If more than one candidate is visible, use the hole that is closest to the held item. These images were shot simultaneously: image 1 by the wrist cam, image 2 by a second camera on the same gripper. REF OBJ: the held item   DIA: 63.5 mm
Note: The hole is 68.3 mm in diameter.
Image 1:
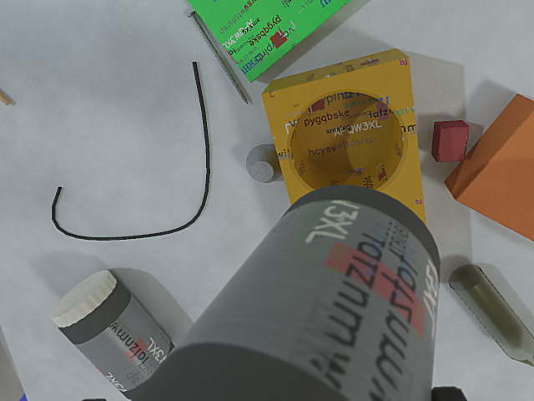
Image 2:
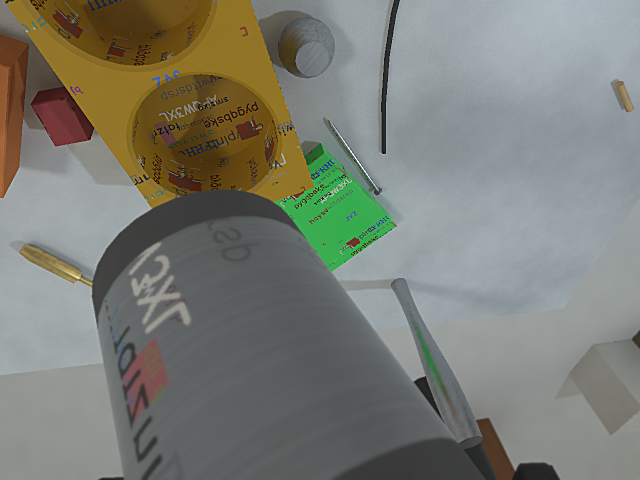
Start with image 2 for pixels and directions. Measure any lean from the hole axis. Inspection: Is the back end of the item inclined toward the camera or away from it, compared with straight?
The back end is inclined 3° toward the camera.
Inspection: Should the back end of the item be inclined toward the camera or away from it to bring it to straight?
The back end should be inclined 3° away from the camera.
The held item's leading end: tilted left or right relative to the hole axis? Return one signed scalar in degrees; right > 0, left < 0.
-16
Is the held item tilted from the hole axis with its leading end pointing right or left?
left
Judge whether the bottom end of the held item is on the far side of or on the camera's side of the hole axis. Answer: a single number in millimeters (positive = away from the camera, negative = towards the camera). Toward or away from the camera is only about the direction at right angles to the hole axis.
-10
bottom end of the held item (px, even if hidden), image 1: (352, 255)
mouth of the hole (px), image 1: (345, 149)
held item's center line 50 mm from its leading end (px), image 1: (313, 350)
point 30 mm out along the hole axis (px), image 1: (347, 168)
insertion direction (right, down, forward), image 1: [0.15, -0.46, 0.87]
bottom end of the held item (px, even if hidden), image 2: (205, 274)
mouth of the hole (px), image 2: (207, 146)
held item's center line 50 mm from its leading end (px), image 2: (266, 411)
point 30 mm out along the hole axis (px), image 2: (209, 181)
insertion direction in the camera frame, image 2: [-0.20, -0.66, 0.72]
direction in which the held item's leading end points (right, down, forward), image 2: [-0.46, -0.59, 0.66]
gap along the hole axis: 95 mm
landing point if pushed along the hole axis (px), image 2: (202, 126)
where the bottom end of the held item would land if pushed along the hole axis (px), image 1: (345, 165)
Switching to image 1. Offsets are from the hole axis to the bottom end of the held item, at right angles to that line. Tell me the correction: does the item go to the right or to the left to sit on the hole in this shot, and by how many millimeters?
To the right, 1 millimeter
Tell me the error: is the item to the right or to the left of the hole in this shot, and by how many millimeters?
To the left, 1 millimeter
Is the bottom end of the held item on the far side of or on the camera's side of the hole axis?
far side
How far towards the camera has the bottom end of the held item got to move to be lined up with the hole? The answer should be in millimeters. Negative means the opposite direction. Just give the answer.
10
